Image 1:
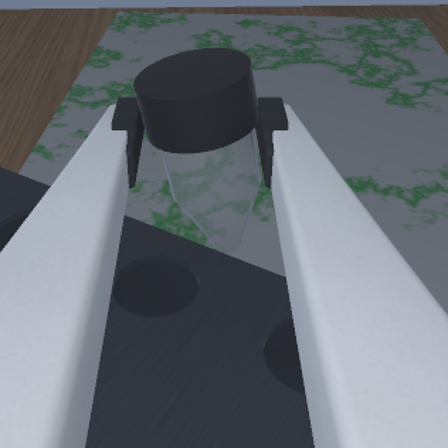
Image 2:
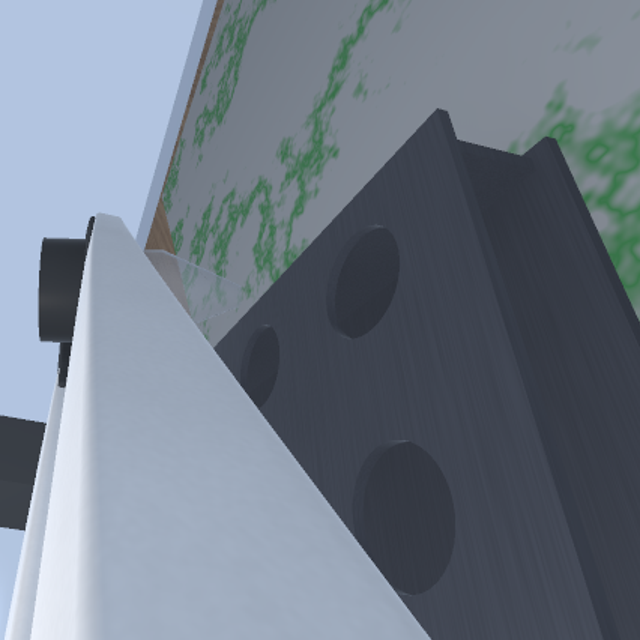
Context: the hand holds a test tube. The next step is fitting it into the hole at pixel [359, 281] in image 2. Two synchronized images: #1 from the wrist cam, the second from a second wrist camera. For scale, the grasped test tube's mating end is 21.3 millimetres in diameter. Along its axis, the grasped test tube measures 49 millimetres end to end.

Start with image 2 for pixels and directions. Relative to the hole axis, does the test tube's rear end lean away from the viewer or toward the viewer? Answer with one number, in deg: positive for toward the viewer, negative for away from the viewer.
-4.3
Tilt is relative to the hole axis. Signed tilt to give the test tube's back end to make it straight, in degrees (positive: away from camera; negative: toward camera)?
-4.3°
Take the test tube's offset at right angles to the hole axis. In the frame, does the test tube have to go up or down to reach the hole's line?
It has to go up in the frame.
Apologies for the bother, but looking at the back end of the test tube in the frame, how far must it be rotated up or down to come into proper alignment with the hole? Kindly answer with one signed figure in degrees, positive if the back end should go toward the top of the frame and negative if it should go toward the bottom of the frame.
+10.0°
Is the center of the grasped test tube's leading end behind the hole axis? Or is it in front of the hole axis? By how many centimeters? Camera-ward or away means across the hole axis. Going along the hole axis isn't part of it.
behind, 2.8 cm
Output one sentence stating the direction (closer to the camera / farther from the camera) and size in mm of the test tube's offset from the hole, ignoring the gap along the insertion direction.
The test tube is 28 mm farther from the camera.
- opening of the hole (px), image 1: [313, 353]
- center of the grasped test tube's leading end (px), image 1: [229, 246]
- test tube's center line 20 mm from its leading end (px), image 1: [215, 181]
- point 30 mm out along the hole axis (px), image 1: [326, 251]
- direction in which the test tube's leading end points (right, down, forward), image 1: [0.19, 0.86, 0.48]
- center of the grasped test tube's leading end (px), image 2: [238, 296]
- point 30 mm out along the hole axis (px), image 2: [215, 250]
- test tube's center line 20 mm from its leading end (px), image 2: [158, 293]
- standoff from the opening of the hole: 1.3 cm
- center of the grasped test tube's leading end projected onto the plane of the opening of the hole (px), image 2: [286, 305]
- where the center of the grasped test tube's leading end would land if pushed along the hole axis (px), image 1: [228, 284]
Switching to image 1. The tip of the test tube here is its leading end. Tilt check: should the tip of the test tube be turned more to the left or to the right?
left
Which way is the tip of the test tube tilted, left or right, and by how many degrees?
Right, 10.7 degrees
